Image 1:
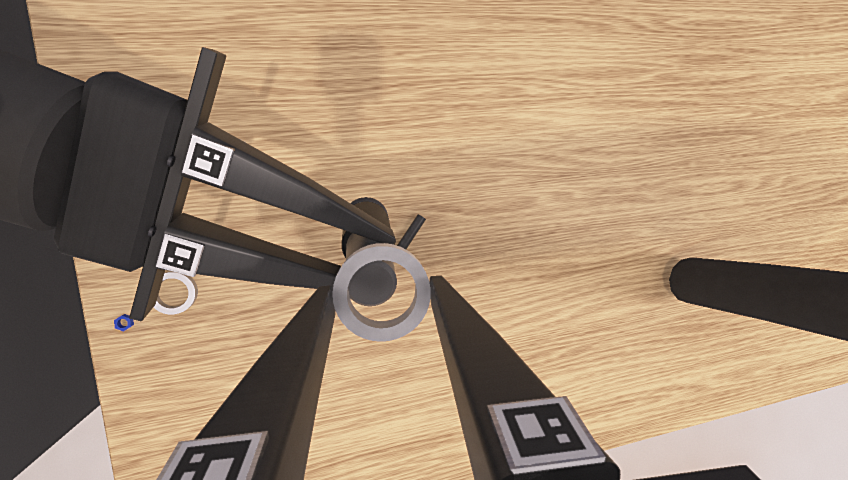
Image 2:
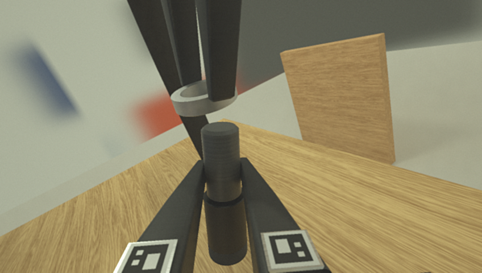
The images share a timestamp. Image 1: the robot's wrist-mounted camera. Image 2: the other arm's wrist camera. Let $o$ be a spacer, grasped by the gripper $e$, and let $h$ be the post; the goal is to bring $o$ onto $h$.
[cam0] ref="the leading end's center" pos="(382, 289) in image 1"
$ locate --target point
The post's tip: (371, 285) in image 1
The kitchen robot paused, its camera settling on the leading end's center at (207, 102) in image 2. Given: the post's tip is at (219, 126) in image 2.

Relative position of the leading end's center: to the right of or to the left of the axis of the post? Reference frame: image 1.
Right
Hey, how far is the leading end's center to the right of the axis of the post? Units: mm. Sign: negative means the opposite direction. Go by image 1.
+5
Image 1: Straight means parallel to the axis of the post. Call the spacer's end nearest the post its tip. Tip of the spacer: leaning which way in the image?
Right
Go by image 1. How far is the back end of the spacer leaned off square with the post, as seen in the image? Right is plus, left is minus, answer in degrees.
-2°
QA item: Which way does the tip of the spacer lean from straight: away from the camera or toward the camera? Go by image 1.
The tip leans 13° away from the camera.
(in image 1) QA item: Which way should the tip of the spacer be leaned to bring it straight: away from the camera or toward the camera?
The tip should be leaned 13° toward the camera.
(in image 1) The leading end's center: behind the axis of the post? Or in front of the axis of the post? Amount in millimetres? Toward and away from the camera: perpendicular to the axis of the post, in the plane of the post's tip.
In front, 5 mm
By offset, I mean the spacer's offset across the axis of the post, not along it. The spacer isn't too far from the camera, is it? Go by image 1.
No, it isn't.
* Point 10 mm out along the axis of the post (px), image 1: (371, 295)
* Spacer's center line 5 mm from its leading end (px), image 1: (382, 292)
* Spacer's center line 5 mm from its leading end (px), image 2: (204, 94)
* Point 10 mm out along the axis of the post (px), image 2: (218, 110)
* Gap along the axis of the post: 15 mm
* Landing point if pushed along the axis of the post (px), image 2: (209, 126)
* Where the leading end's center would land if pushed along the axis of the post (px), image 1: (380, 273)
